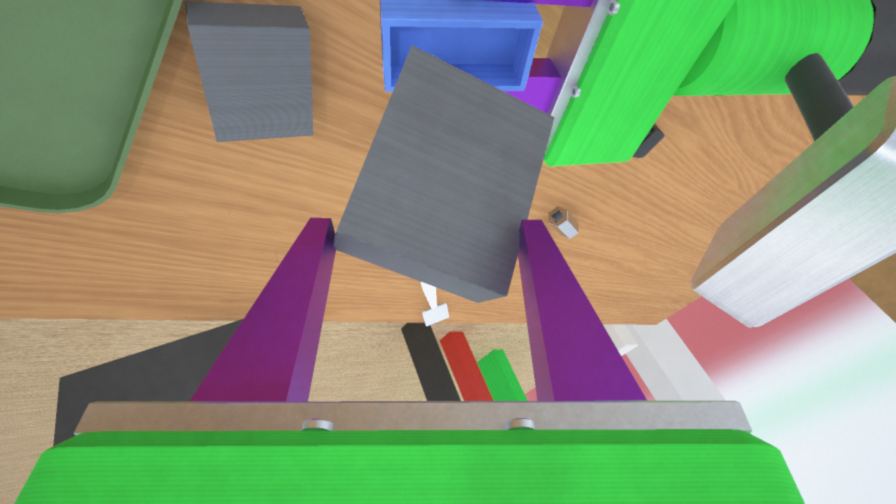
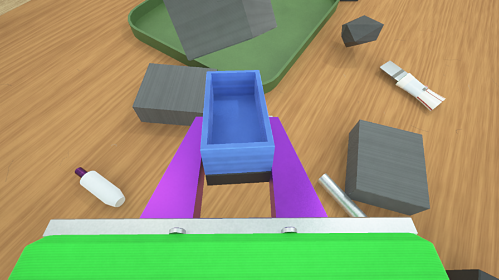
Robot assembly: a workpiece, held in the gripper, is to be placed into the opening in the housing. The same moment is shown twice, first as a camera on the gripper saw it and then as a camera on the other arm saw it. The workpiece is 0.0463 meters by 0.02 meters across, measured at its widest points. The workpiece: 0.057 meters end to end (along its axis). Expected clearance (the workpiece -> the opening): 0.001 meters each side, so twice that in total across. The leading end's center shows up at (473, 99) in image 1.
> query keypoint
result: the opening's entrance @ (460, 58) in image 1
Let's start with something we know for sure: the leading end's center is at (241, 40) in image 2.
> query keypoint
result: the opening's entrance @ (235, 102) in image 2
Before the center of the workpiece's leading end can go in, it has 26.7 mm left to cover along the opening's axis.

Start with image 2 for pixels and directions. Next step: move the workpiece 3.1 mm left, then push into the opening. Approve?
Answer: Not yet. Swing the workpiece's tail end 18 deg right and 23 deg toward the camera, pivoting on its leading end. Roll it 15 deg counterclockwise, as seen from its tail end. Then make that move, and slide it straight in.

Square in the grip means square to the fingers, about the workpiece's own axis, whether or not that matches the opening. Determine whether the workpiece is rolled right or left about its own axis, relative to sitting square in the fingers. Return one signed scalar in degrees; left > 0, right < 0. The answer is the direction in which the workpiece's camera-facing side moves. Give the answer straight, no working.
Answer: 17
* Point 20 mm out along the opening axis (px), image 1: (469, 94)
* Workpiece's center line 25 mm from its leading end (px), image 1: (450, 169)
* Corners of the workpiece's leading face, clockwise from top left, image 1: (412, 43), (554, 116), (523, 144), (397, 84)
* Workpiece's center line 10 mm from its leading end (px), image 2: (231, 10)
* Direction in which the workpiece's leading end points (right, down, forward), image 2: [0.32, 0.87, 0.39]
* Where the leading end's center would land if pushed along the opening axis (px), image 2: (242, 101)
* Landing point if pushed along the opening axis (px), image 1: (460, 50)
